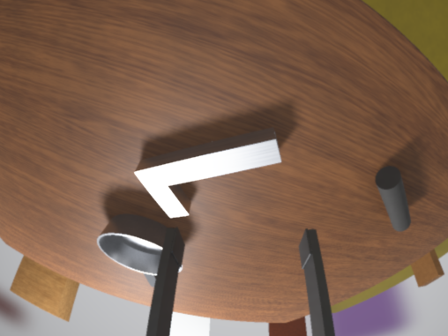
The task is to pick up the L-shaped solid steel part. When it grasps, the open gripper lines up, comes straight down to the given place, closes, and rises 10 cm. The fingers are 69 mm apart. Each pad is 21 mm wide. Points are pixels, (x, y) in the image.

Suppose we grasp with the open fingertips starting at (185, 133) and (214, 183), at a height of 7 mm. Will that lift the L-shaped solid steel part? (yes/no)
yes
